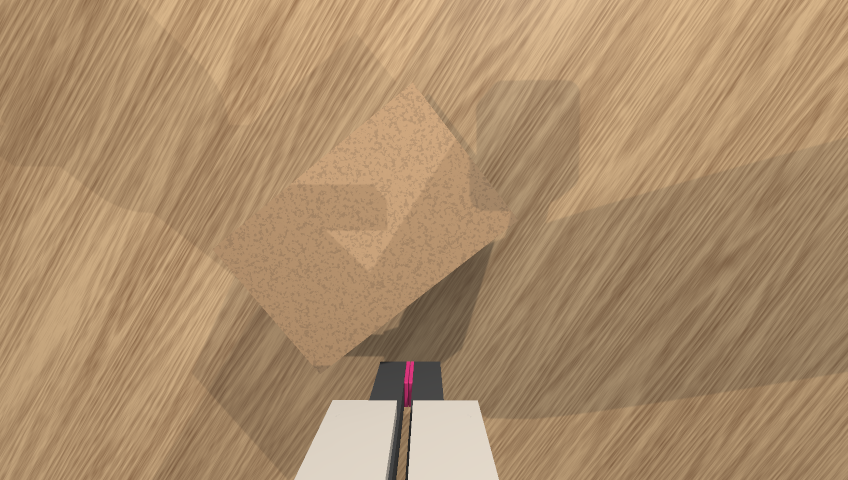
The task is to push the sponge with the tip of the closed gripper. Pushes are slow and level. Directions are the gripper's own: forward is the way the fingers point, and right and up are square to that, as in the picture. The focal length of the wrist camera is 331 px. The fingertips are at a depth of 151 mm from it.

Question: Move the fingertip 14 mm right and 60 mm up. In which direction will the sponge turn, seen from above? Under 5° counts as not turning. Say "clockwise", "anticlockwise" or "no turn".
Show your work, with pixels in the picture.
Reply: The push goes from (410, 372) to (440, 242).
In the picture, it goes mostly up.
The center of mass is at (370, 232).
The push's line passes right of the center of mass.
Pushing up, right of the center of mass, turns it counterclockwise.
Answer: anticlockwise

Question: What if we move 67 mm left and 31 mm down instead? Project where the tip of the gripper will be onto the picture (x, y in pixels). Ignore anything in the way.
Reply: (267, 435)
